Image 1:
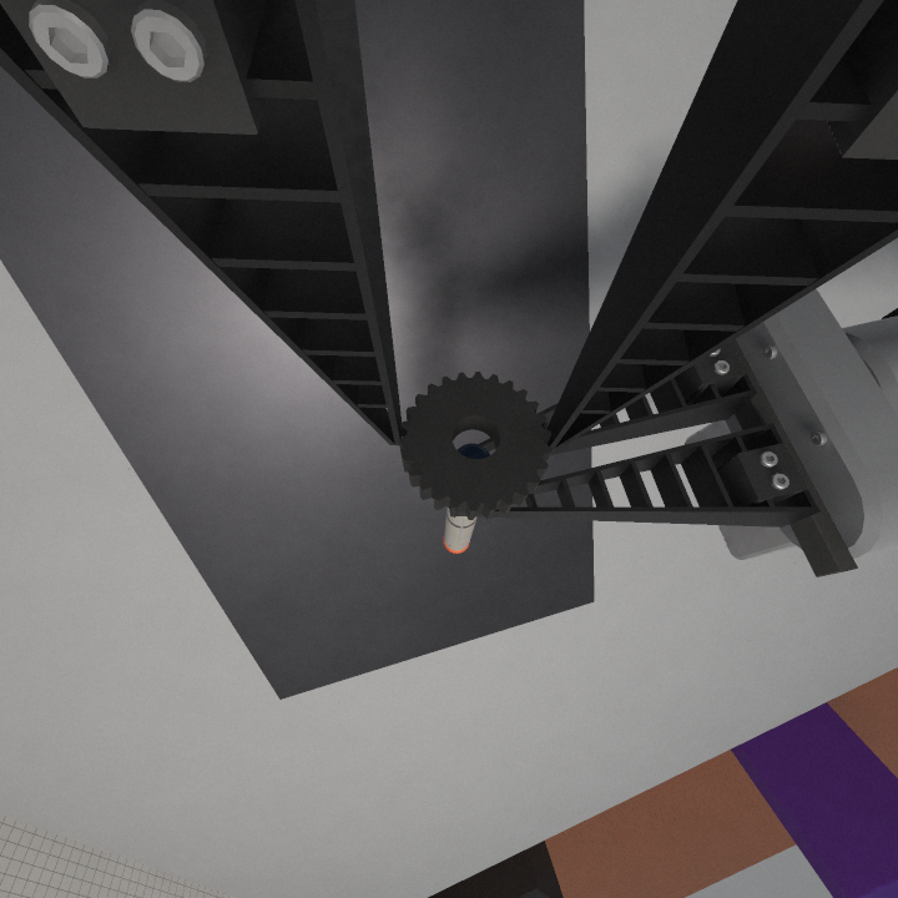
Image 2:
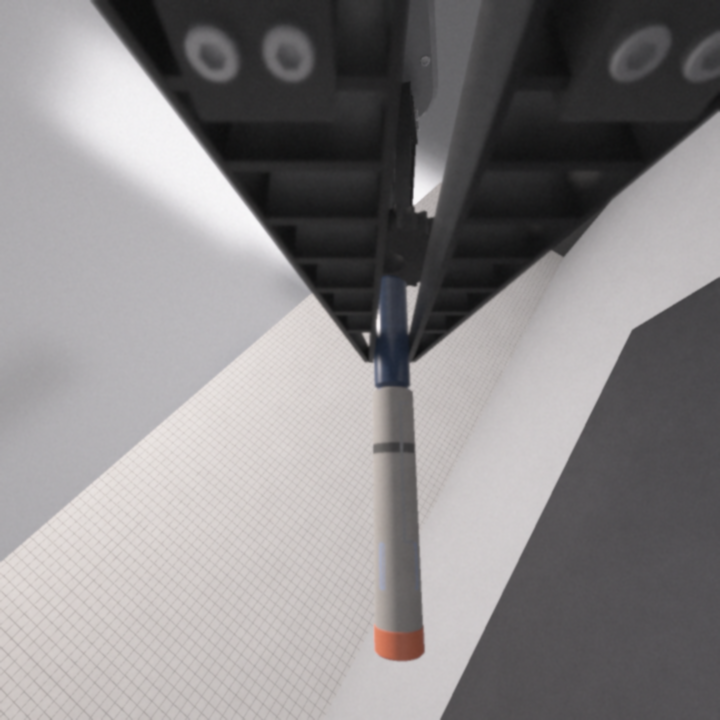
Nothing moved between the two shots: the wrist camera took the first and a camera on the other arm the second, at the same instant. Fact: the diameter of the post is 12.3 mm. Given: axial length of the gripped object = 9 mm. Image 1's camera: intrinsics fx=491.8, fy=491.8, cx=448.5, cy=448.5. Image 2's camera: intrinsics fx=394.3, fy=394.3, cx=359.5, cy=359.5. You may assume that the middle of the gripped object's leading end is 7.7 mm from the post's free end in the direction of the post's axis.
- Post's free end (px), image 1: (473, 458)
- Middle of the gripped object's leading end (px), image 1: (473, 450)
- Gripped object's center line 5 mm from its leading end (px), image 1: (474, 443)
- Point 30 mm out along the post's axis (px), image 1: (481, 415)
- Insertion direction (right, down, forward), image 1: [-0.03, 0.39, 0.92]
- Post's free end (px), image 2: (389, 281)
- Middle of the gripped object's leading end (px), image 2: (388, 263)
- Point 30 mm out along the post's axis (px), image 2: (387, 213)
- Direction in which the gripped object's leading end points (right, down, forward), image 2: [0.00, 0.95, -0.31]
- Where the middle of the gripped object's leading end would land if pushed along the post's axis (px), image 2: (388, 282)
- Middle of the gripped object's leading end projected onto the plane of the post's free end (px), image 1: (471, 459)

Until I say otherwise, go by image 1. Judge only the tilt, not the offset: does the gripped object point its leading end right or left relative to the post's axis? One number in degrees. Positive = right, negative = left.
0

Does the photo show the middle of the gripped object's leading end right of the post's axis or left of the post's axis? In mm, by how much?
0.4 mm left

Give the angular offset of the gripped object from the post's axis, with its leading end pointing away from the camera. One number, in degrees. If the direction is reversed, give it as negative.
0

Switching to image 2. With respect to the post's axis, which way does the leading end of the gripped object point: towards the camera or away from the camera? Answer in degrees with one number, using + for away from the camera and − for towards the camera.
0
